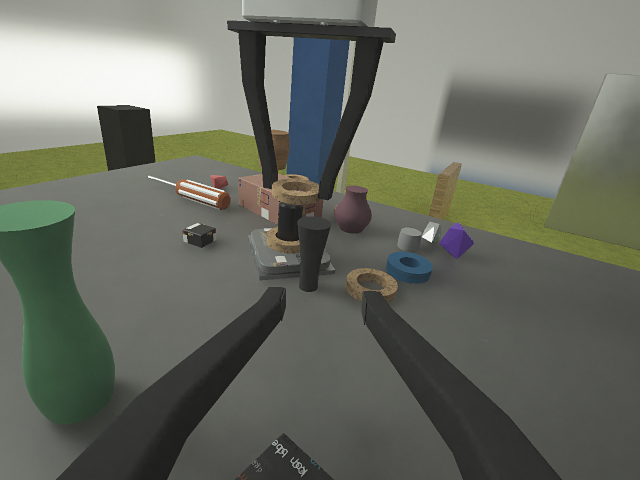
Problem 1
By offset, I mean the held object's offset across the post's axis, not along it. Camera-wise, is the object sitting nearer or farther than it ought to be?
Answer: nearer

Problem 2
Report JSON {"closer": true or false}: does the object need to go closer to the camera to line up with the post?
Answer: {"closer": false}

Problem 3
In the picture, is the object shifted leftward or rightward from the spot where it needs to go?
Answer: It's shifted rightward.

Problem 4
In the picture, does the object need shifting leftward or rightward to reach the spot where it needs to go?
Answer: It needs shifting leftward.

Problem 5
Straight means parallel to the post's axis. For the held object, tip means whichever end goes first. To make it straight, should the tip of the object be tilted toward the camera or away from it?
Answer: The tip should be tilted 2° toward the camera.
